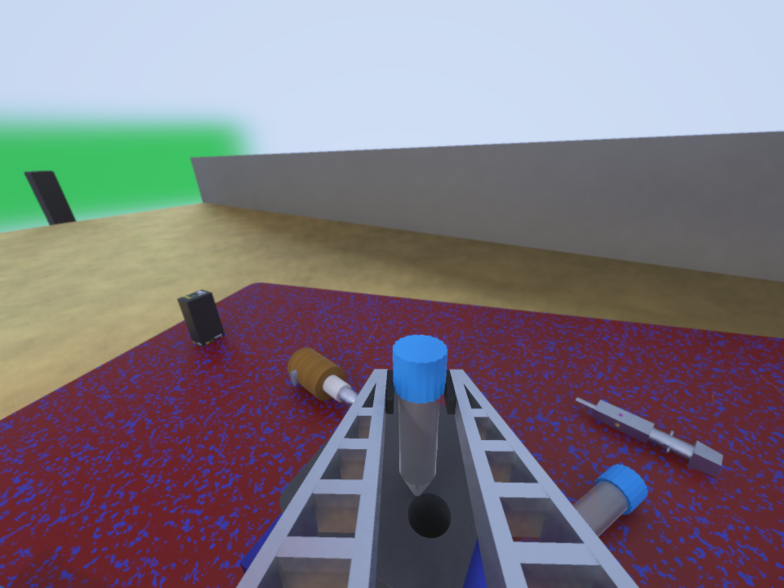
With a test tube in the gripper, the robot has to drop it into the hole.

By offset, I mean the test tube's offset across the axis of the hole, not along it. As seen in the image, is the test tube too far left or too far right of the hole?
Too far left

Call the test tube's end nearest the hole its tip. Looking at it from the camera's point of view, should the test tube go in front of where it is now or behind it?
front

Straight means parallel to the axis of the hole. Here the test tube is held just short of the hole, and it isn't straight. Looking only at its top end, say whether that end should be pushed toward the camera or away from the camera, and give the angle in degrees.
Toward the camera, 3.3°

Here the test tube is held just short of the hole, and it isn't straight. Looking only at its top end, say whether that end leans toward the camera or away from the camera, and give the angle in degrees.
Away from the camera, 3.3°

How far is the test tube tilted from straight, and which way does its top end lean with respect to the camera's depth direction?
3.3 degrees, top end away from the camera
